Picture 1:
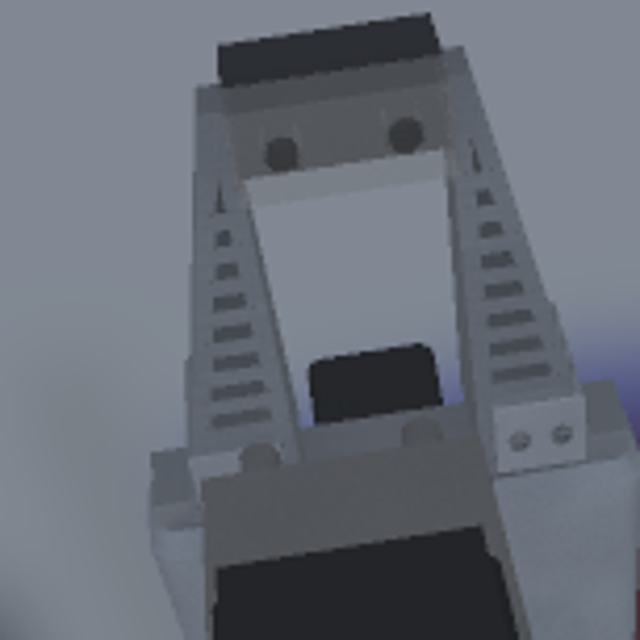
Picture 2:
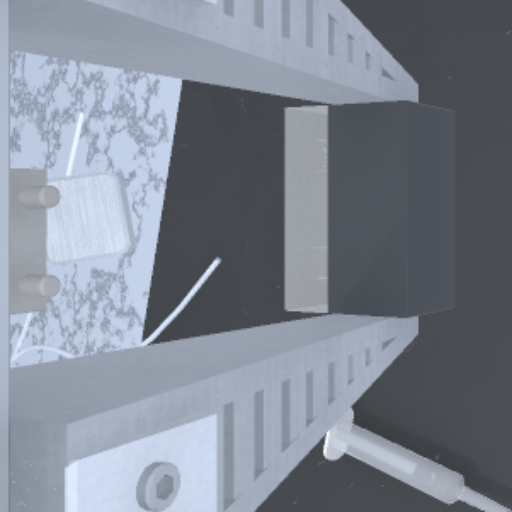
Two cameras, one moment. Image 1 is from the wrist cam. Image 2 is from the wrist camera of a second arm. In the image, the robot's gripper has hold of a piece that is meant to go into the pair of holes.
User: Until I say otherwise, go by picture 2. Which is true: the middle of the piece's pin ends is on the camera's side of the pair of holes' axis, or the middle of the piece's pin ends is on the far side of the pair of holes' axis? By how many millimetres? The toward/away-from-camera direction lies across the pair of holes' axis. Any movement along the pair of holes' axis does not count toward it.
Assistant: 0 mm
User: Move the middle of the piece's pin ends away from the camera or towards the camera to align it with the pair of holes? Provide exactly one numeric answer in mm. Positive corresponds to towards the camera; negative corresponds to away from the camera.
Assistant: 0
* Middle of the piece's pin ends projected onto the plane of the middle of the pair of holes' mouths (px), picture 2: [313, 247]
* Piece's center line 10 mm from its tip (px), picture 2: [19, 240]
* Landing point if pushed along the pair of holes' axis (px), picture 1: [300, 156]
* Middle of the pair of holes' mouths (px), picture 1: [344, 146]
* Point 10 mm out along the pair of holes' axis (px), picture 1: [350, 180]
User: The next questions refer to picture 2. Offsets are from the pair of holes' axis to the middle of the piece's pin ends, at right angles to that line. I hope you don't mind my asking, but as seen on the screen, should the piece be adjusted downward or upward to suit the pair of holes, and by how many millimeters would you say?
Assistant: Upward, 7 mm
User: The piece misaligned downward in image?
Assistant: Yes
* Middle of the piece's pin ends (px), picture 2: [51, 241]
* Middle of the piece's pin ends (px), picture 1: [340, 442]
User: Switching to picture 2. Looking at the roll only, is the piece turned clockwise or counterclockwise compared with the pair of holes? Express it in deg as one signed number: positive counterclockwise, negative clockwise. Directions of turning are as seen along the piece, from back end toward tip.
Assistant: -0.3
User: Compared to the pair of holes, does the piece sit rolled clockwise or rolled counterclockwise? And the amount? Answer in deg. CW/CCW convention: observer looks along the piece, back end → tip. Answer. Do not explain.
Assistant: Clockwise, 0.3°
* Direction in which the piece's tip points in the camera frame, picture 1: [-0.14, -0.71, 0.69]
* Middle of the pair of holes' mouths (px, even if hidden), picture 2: [314, 209]
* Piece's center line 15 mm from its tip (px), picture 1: [353, 531]
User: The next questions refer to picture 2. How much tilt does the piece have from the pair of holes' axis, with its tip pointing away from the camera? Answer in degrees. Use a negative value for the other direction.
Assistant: 0.1
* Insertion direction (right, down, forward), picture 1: [-0.14, -0.71, 0.69]
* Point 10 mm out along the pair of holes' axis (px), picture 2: [269, 209]
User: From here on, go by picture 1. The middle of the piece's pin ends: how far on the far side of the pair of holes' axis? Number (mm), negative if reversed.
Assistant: 0
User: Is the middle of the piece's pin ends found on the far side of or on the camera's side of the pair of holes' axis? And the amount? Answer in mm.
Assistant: 0 mm
